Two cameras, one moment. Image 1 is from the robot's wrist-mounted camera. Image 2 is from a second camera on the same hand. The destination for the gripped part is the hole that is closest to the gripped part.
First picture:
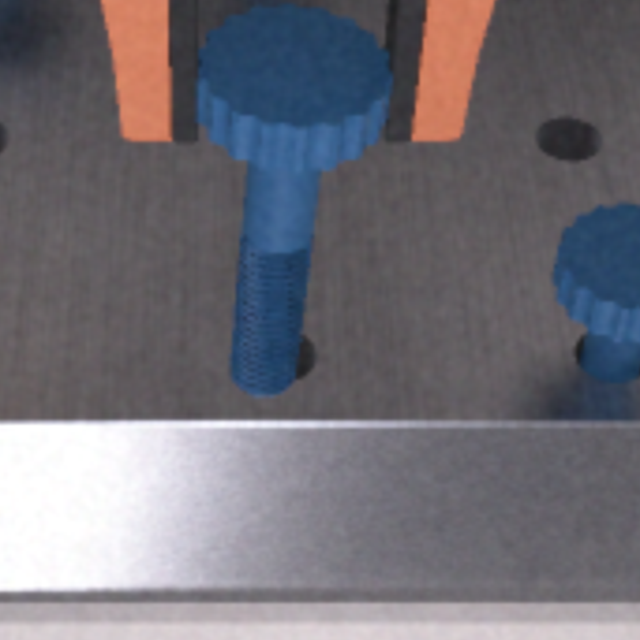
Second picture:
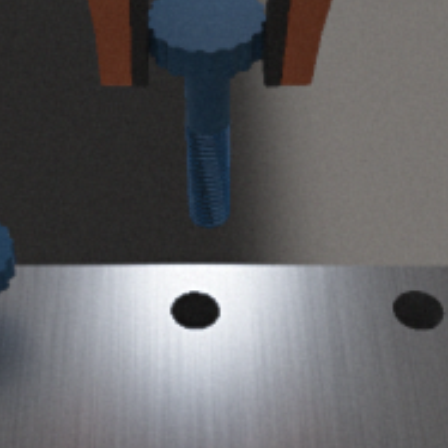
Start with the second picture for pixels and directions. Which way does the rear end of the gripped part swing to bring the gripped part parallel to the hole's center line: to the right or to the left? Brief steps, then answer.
Tip at x=209, y=214
30 mm back along its center line: x=206, y=44
If it were straight, that would be at x=218, y=46
The difference has a component of 11.7 px to the left
At about 8.17 px/mm, that's 11.7 / 8.17 = 1.4 mm
Its rear end leans asin(1.4 / 30) = 3° that way, so its tip points to the right
=> right
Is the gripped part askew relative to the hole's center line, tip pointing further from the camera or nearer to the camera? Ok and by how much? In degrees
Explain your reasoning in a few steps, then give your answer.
If it were straight, the gripped part would be seen about 43° from end-on
It's seen about 44° from end-on
Its rear end leans 44 - 43 = 1° further from the camera, so its tip points nearer to the camera
=> nearer, 1°
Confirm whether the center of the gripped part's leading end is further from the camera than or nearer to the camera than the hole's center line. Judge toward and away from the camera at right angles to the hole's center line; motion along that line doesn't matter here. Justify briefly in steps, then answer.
The second picture: tip at x=209, y=214, hole at x=195, y=310
The first picture: tip at x=262, y=373, hole at x=279, y=355
Let g be the gap along the axis, d the offset away from the second picture's camera, and s the offset to the right in the second picture
s ≈ 1.3 mm
In the second picture it looks 13.9 mm out along the axis: 0.62 g + 0.79 d - 0.01 s = 13.9
In the first picture it looks -1.7 mm out along the axis: 0.68 g - 0.73 d + 0.01 s = -1.7
Solving: g = 8.9 mm, d = 10.6 mm
=> further
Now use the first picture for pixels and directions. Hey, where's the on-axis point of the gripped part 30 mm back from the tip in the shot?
x=290, y=109
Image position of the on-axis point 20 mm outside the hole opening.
x=286, y=199
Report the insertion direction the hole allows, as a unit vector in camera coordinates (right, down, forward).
[0.00, 0.64, 0.77]
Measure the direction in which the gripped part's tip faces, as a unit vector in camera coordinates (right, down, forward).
[-0.05, 0.62, 0.78]
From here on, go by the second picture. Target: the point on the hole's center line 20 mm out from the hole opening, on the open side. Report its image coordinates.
x=199, y=215
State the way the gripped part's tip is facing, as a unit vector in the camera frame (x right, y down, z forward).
[0.05, 0.65, 0.76]
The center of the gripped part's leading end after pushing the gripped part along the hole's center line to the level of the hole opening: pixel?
x=207, y=255
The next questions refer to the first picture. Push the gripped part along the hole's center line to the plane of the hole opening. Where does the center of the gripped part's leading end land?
x=260, y=438
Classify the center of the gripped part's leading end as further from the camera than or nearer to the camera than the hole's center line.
nearer
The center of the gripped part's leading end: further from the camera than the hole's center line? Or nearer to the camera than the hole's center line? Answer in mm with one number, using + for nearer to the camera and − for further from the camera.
+10.7
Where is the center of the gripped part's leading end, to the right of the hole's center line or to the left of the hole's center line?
left
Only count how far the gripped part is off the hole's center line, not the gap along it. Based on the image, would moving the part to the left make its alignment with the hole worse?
Yes
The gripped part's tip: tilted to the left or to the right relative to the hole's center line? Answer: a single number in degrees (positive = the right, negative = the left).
-3
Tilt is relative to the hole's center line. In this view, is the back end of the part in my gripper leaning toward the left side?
No
